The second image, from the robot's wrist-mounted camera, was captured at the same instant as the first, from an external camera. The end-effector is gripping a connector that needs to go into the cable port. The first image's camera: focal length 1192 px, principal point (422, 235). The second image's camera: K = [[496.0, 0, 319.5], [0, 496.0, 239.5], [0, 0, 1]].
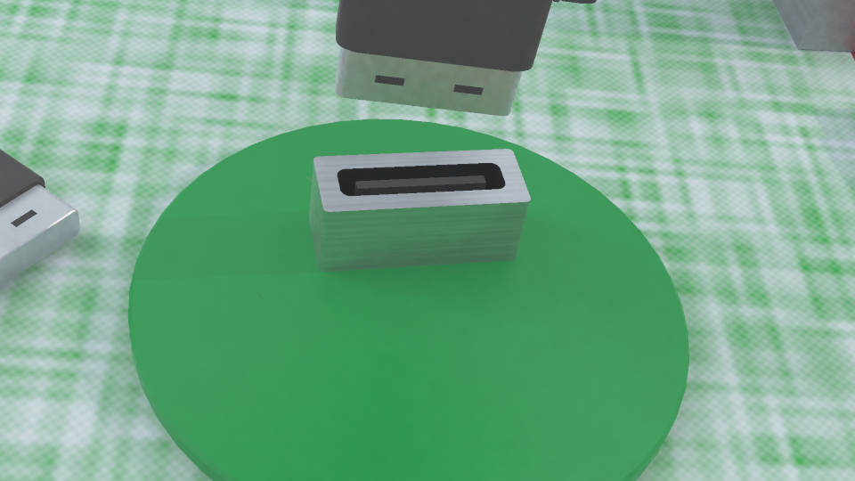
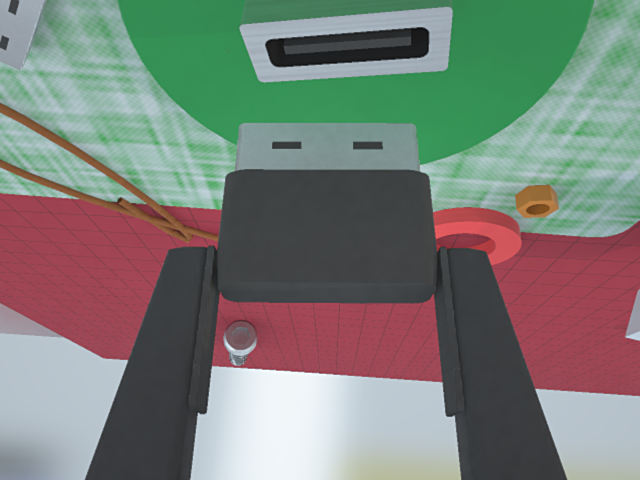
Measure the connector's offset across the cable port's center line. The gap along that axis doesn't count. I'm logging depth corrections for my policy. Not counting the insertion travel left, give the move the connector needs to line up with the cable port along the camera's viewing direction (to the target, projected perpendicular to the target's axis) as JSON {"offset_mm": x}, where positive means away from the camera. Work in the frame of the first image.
{"offset_mm": 1.2}
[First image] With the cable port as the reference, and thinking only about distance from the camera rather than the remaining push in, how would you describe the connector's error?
Closer to the camera than the target
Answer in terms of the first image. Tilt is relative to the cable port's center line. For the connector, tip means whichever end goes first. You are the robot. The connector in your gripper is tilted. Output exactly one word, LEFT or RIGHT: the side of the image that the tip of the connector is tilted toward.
LEFT
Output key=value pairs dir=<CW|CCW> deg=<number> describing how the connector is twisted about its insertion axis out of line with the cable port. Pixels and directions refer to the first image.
dir=CW deg=9
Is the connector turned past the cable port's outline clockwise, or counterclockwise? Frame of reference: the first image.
clockwise
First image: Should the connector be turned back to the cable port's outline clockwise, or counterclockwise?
counterclockwise
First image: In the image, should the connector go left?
No
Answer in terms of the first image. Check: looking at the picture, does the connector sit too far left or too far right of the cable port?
Too far left
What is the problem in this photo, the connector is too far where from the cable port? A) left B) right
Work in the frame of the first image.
A
